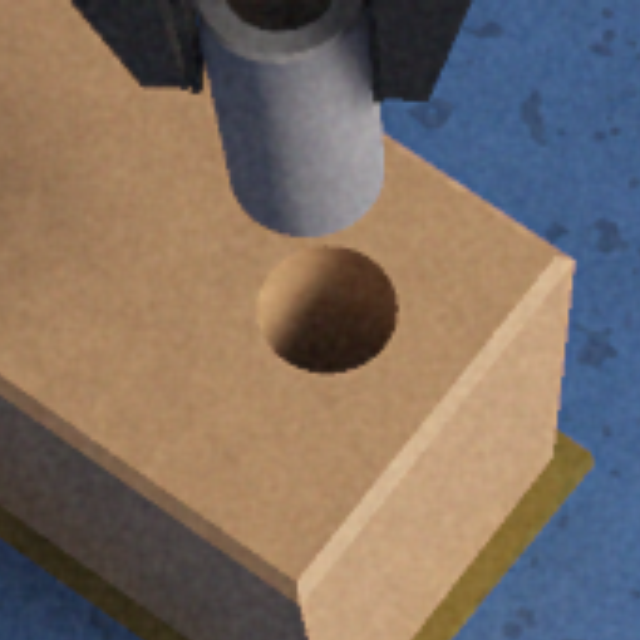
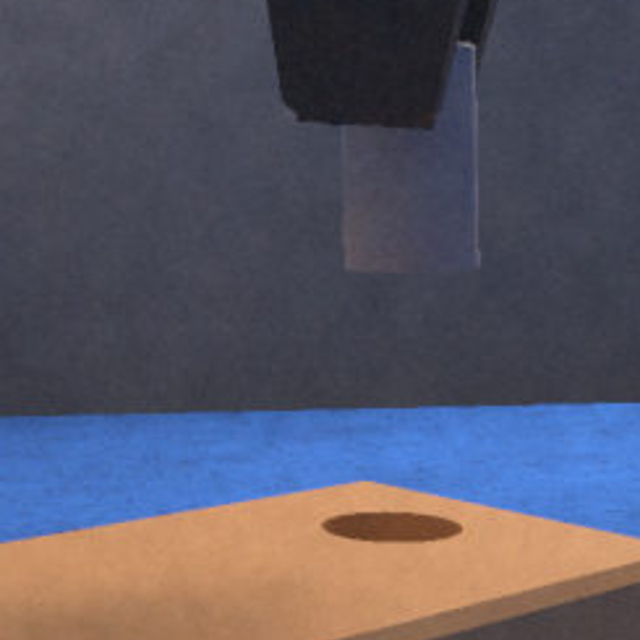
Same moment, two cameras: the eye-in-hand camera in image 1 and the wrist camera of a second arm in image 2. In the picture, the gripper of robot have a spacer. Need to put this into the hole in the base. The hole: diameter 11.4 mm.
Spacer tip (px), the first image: (306, 169)
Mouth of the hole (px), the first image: (327, 309)
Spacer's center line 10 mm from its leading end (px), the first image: (292, 72)
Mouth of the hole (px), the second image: (391, 526)
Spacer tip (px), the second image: (411, 267)
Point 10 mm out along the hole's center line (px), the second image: (394, 402)
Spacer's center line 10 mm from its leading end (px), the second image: (409, 144)
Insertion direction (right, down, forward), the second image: [-0.02, 1.00, -0.03]
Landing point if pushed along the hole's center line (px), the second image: (405, 527)
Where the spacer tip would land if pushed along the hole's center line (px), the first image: (327, 321)
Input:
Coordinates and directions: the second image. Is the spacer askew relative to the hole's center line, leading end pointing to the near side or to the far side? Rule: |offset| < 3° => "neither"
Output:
neither
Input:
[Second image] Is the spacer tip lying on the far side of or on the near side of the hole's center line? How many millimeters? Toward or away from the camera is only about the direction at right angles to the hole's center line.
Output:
0 mm
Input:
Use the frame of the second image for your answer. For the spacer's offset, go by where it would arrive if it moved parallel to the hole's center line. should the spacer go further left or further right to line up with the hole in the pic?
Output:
further left
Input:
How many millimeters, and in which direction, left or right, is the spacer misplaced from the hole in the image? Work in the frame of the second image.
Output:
1 mm, right
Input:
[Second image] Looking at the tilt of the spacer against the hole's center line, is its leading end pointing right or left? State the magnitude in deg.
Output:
2° right
